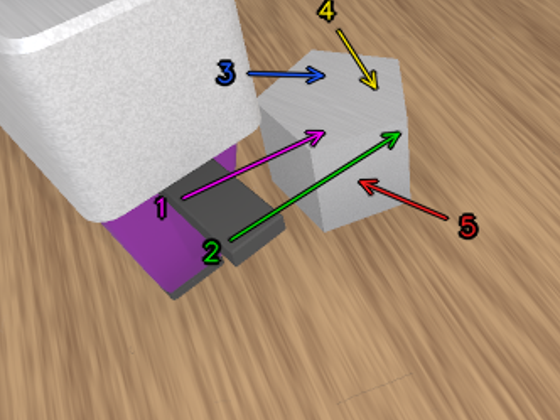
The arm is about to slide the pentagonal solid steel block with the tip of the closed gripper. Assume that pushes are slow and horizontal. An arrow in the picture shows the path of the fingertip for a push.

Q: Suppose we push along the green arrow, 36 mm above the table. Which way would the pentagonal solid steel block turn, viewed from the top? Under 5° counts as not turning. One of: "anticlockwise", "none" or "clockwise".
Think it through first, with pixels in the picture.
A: The push goes from [230, 239] to [398, 133].
In the picture, it goes mostly right.
The center of mass is at [342, 135]. Projected to the push's height, it's at [338, 108].
The push's line passes below the center of mass.
Pushing right, below the center of mass, turns it counterclockwise.
Answer: anticlockwise
